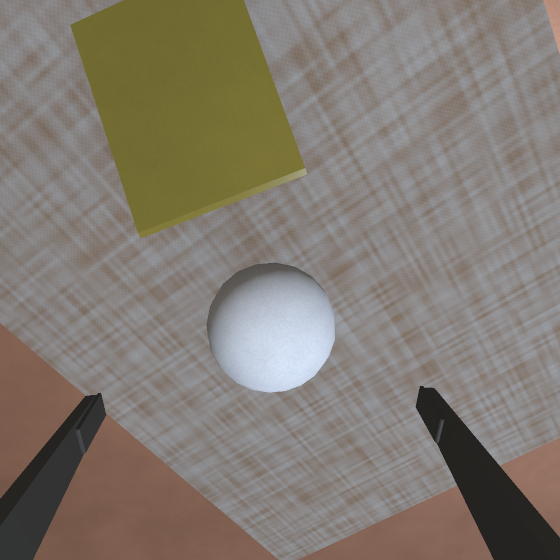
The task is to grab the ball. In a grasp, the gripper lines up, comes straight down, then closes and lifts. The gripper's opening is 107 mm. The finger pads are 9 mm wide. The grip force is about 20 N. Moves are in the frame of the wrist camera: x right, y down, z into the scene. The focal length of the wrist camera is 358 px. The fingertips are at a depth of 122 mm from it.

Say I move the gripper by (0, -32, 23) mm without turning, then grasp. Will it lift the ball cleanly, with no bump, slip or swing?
Yes
